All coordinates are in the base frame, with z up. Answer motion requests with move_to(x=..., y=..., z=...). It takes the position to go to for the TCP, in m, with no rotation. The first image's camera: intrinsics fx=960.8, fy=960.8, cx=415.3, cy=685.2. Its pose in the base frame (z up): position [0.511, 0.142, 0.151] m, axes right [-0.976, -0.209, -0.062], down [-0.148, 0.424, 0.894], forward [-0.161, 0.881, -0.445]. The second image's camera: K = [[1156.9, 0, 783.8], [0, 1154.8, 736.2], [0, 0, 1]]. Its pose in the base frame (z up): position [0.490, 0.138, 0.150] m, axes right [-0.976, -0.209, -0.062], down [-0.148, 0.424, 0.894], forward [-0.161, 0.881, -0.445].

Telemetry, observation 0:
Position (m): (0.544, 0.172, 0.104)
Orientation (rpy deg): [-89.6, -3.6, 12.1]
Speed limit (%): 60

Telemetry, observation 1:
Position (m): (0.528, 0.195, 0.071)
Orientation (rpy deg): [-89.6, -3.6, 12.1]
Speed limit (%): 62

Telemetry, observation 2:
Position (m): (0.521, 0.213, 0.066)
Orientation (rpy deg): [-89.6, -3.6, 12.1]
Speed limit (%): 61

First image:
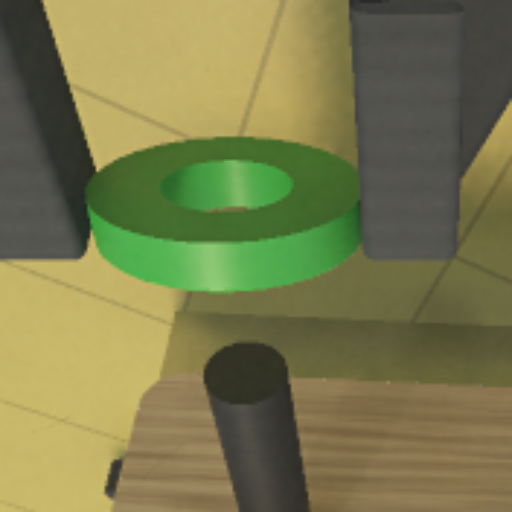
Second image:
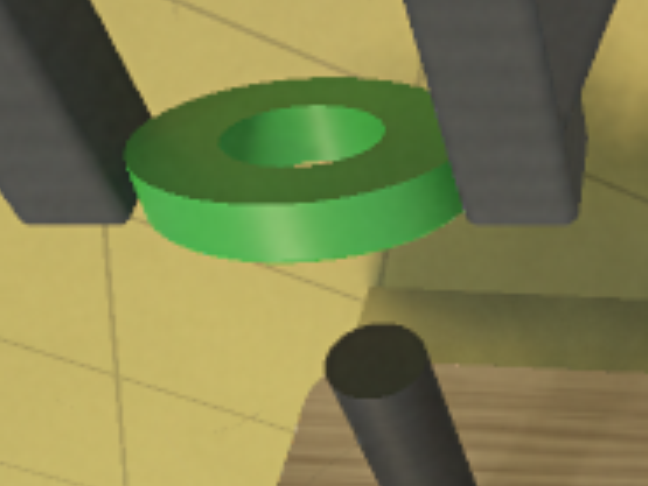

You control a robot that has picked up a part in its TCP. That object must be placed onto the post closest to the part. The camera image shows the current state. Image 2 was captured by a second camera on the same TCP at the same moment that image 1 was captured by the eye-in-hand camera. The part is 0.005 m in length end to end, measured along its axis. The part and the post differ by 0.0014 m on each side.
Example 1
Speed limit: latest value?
61%

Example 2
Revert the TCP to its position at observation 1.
move_to(x=0.528, y=0.195, z=0.071)
